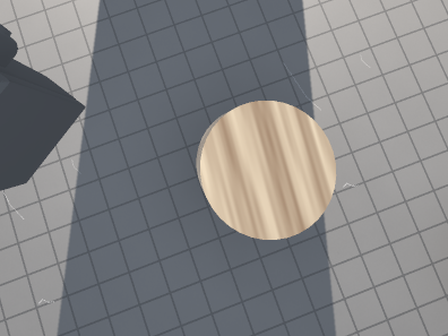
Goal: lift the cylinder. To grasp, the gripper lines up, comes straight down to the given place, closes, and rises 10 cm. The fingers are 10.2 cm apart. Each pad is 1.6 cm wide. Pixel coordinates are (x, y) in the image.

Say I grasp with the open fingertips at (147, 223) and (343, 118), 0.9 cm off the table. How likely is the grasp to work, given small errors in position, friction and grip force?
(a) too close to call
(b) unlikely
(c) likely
c
